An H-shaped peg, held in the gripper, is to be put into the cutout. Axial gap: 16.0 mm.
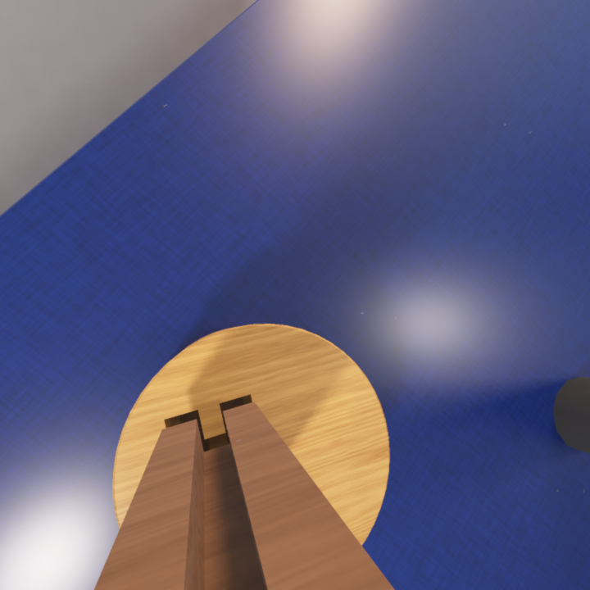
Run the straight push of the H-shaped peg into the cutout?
Yes. It's lined up and straight, so push it straight in.
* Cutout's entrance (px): (218, 449)
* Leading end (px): (220, 460)
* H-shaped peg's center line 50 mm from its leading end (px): (227, 520)
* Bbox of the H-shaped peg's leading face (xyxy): [164, 402, 272, 524]
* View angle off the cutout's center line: 17.3°
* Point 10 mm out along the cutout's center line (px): (219, 456)
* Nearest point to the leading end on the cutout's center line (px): (219, 460)
